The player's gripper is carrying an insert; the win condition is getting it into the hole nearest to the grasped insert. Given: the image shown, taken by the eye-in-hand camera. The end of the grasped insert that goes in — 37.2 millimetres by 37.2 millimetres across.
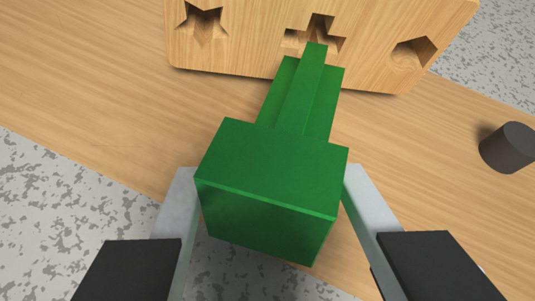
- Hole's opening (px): (313, 41)
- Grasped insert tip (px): (312, 69)
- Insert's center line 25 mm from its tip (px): (304, 96)
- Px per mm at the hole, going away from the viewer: 1.3
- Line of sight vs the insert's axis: 37.6°
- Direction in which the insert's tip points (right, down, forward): [0.29, -0.75, 0.59]
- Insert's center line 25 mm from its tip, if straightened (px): (317, 100)
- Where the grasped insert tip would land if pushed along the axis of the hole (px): (310, 51)
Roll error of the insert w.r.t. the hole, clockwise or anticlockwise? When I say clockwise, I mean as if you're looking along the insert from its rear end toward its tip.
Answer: Anticlockwise
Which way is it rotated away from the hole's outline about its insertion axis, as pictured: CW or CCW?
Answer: CCW
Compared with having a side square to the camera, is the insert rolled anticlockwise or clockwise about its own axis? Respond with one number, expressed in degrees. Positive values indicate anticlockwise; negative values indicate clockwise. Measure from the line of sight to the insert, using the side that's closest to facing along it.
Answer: 6.0
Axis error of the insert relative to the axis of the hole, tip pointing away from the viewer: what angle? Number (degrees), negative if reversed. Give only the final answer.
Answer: 10.2
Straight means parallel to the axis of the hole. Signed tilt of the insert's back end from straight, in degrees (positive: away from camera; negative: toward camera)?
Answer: -10.2°
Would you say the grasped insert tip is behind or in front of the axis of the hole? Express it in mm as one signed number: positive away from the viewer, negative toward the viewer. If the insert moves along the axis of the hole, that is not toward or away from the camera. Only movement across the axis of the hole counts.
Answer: 7
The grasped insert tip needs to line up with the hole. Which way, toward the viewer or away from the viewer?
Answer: Toward
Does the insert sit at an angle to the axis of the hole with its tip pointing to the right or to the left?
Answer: Right
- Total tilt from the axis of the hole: 19.3°
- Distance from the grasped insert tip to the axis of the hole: 8 mm
